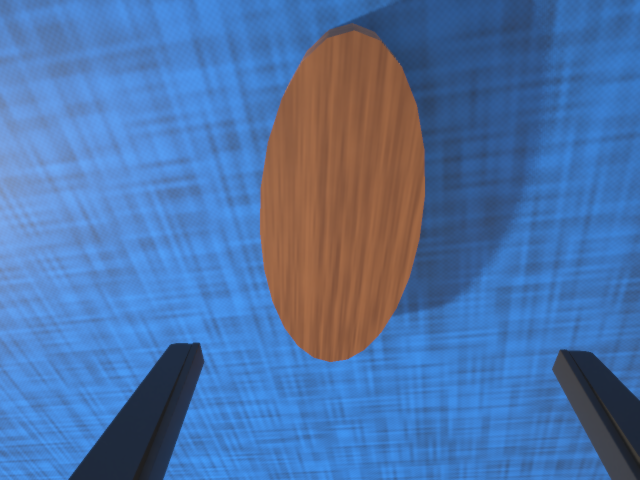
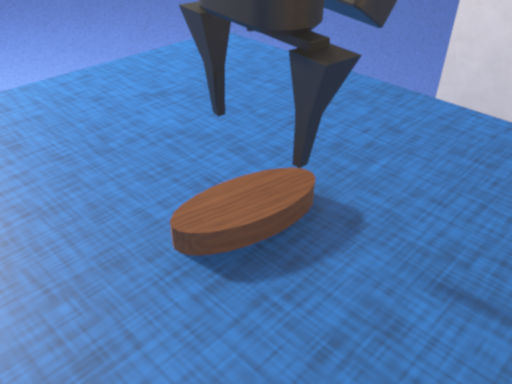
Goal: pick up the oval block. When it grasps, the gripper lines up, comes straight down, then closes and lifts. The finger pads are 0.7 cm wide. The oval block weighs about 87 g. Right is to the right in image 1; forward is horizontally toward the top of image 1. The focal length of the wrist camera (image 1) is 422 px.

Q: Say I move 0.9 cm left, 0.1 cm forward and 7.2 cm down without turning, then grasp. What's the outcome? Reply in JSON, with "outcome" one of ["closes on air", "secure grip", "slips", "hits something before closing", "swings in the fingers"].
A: {"outcome": "secure grip"}

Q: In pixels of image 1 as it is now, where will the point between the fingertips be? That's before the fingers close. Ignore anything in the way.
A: (340, 215)

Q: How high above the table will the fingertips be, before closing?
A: 1.0 cm
